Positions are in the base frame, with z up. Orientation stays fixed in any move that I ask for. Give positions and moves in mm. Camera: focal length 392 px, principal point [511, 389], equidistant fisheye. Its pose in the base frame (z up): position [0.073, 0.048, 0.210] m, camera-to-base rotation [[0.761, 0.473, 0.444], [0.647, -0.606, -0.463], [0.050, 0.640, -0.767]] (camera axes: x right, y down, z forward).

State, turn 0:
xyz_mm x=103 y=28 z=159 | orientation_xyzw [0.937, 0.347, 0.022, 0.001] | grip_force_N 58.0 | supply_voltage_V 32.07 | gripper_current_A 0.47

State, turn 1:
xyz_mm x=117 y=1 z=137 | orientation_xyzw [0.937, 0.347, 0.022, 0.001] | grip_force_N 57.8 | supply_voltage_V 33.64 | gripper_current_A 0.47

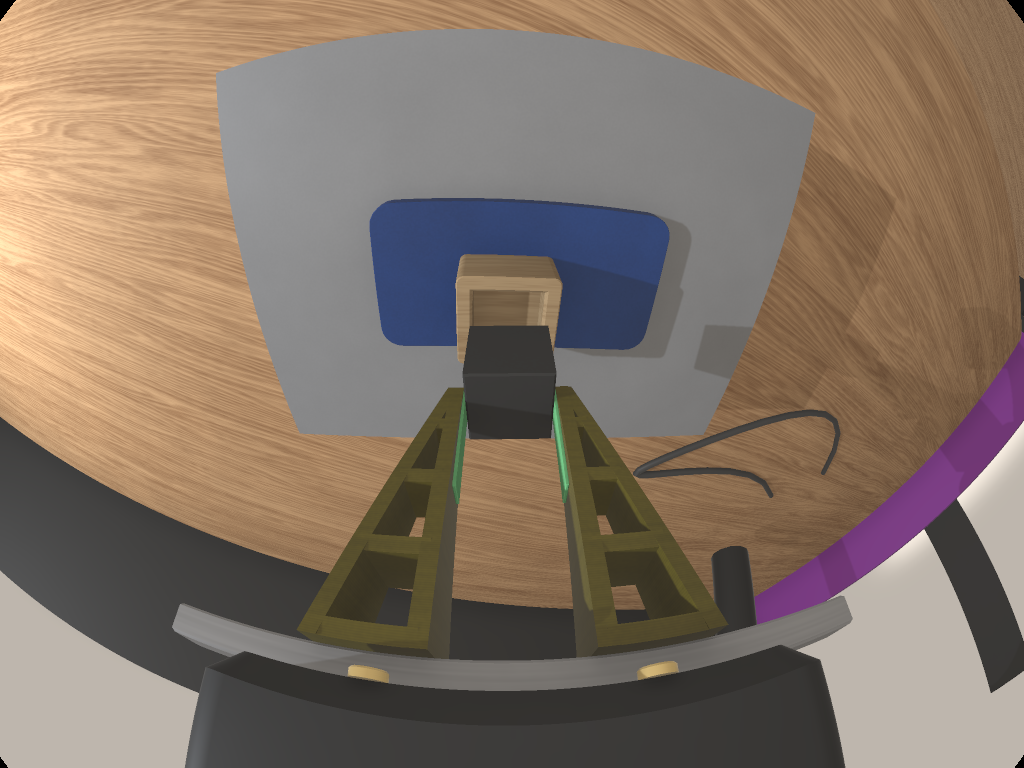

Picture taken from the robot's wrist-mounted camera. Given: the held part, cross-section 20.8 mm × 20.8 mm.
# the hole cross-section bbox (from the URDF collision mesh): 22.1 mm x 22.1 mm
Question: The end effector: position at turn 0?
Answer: x=103 y=28 z=159

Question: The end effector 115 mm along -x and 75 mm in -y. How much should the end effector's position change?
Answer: x=-115 y=-75 z=0

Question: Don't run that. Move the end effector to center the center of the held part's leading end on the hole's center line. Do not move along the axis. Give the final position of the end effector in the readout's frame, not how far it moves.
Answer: x=117 y=1 z=137
